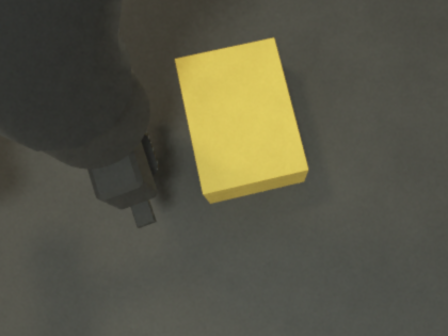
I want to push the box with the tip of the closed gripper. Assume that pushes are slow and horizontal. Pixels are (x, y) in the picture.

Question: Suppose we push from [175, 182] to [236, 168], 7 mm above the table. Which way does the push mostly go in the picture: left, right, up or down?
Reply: right

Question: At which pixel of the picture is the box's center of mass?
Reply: [241, 122]

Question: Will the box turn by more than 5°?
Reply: Yes
